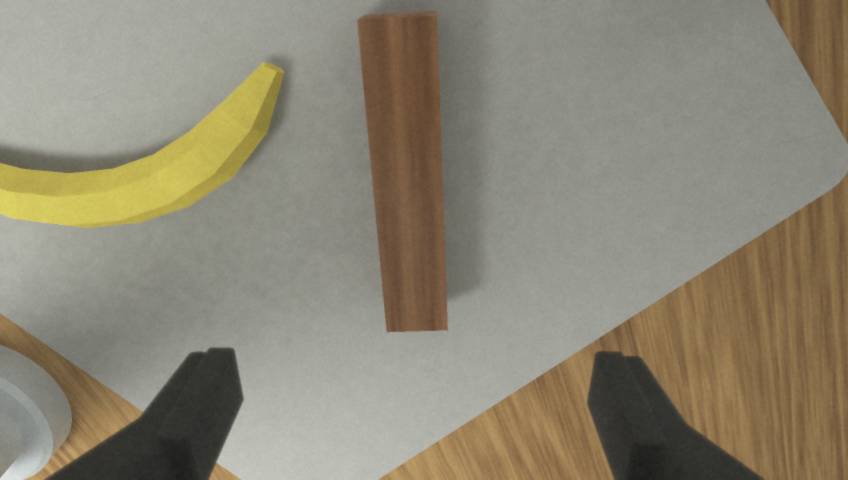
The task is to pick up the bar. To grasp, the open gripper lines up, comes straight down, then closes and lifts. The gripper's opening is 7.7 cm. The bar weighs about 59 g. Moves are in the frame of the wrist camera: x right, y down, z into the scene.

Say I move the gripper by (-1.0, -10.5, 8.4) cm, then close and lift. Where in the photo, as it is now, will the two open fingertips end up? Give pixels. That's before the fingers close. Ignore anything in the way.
(289, 39) and (495, 39)

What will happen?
It's held firmly, and lifts cleanly.
